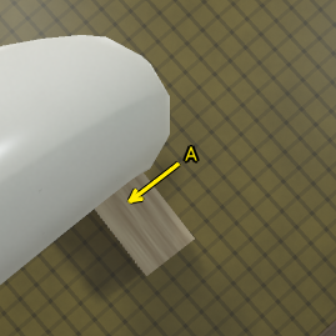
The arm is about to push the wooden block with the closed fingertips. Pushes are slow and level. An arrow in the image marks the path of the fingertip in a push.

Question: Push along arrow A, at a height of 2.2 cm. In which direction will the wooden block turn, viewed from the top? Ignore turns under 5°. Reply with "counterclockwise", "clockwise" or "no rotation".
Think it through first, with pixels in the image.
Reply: The push goes from (177, 164) to (130, 200).
In the image, it goes mostly left.
The center of mass is at (141, 221).
The push's line passes above the center of mass.
Pushing left, above the center of mass, turns it counterclockwise.
Answer: counterclockwise
